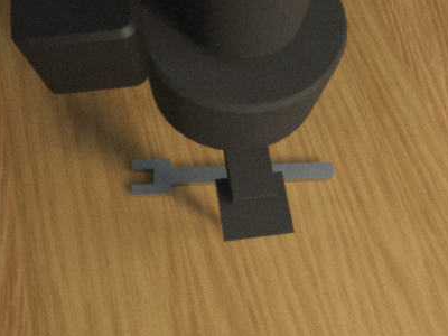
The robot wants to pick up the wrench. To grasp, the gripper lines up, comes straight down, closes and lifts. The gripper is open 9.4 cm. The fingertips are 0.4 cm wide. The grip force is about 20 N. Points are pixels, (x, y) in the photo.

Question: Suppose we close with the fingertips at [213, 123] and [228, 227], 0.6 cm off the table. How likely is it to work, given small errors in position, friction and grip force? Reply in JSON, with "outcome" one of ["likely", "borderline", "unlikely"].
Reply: {"outcome": "borderline"}
